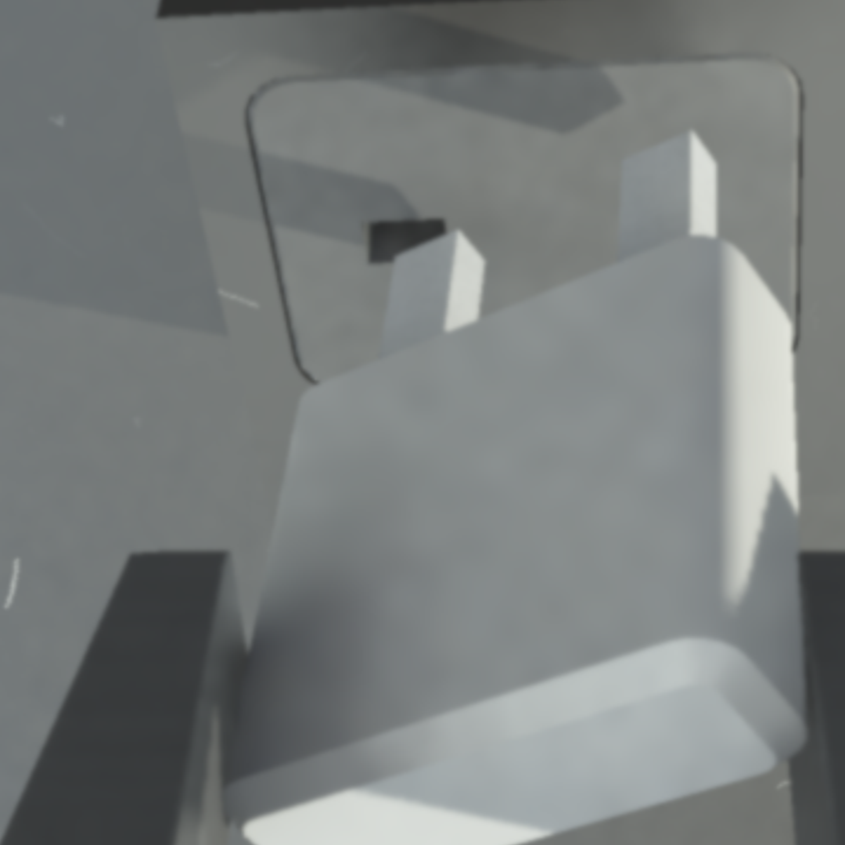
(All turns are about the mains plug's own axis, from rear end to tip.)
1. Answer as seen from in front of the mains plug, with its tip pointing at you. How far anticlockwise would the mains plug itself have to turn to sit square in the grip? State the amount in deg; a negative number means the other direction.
+31.4

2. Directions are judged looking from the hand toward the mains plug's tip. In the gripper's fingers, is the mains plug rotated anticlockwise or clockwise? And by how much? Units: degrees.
anticlockwise, 31.4 degrees

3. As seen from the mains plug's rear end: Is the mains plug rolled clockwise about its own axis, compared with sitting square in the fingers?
no

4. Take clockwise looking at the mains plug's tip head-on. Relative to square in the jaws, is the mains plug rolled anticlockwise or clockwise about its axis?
clockwise

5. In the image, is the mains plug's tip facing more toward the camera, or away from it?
away
